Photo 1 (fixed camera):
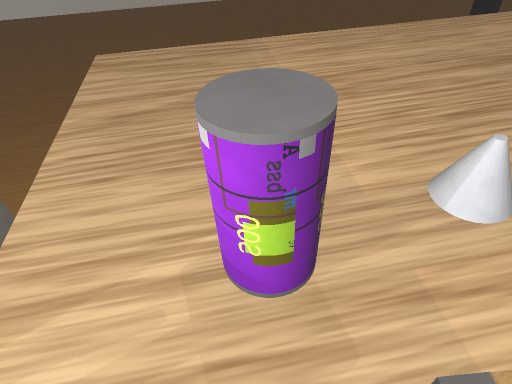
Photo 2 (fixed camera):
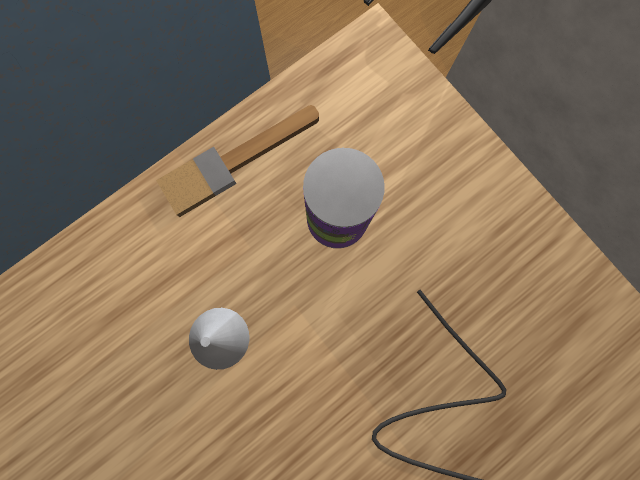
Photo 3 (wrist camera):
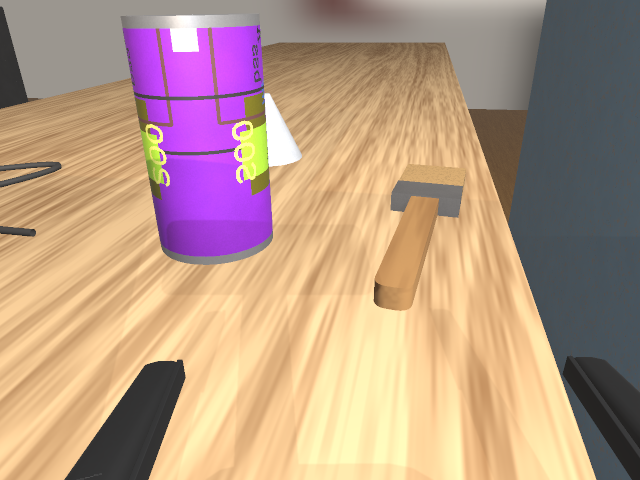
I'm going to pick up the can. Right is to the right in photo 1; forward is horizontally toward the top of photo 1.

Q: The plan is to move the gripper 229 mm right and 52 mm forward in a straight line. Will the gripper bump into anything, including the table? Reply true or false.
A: false
